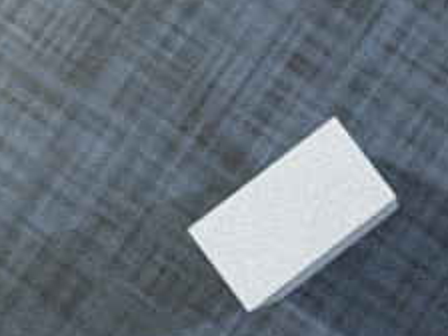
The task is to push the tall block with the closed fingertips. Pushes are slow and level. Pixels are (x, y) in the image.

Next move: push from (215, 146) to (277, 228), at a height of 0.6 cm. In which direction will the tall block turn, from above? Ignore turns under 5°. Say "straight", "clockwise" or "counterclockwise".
counterclockwise
